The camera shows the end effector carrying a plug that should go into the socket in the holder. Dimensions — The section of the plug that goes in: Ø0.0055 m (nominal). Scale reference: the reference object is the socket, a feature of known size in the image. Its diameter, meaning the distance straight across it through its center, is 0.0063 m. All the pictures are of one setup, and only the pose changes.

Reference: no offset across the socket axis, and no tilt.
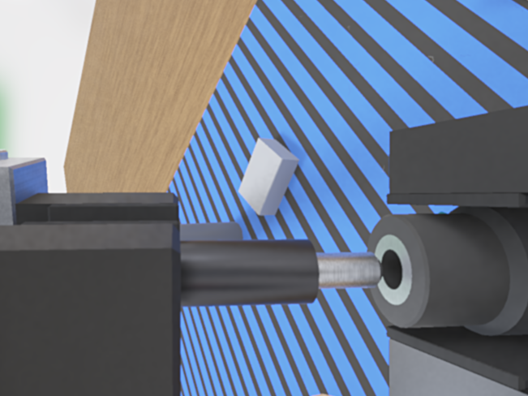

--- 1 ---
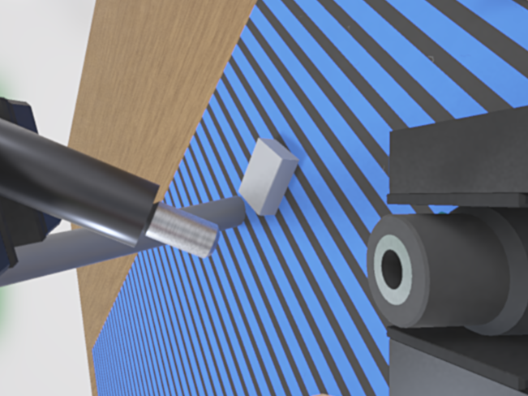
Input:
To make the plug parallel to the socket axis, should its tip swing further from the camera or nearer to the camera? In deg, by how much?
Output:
8° nearer

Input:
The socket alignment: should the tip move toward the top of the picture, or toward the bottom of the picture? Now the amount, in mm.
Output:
4.4 mm down

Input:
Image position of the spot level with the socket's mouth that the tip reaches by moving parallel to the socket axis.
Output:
[391, 241]

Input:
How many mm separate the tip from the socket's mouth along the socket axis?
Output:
27.9 mm

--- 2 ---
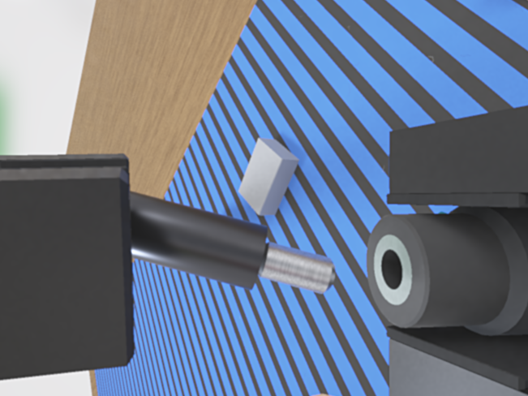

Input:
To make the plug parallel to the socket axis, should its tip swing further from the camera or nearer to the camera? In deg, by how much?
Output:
5° further

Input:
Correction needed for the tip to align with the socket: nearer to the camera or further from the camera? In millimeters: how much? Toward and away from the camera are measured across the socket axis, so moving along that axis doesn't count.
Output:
2.2 mm further

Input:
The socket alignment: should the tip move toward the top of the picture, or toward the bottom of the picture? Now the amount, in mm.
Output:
1.0 mm up

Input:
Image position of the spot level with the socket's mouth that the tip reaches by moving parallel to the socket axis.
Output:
[400, 275]

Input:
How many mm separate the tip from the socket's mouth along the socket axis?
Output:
10.8 mm

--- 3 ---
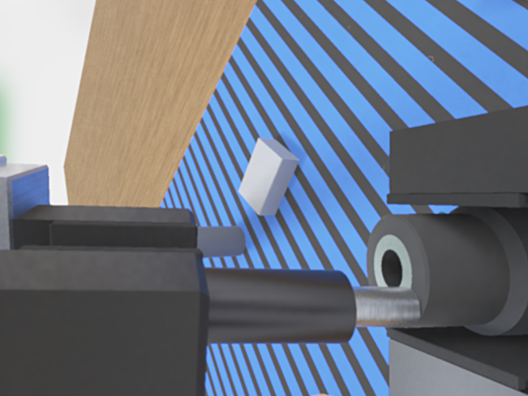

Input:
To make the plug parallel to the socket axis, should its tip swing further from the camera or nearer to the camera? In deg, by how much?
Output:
3° nearer

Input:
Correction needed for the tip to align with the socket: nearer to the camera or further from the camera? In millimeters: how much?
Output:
4.8 mm further

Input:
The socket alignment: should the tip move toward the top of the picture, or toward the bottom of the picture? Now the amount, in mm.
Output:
5.5 mm up

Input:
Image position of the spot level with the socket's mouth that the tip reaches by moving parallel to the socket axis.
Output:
[414, 307]

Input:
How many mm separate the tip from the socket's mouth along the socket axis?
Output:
0.3 mm

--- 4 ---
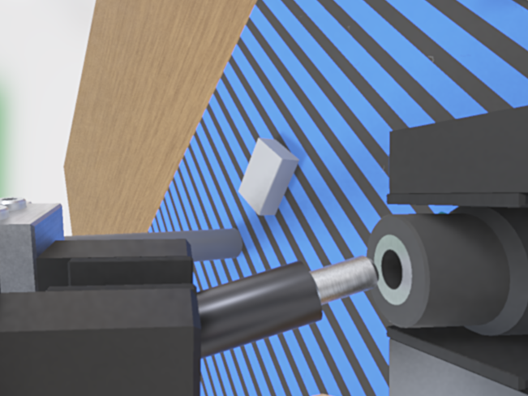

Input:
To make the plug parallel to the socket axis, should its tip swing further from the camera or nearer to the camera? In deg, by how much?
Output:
4° further

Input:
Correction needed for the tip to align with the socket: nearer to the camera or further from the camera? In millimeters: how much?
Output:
2.3 mm nearer

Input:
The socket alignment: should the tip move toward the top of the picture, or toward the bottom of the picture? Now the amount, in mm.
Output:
0.0 mm

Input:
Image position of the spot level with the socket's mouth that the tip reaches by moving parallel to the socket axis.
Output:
[384, 269]

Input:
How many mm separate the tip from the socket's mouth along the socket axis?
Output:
2.0 mm
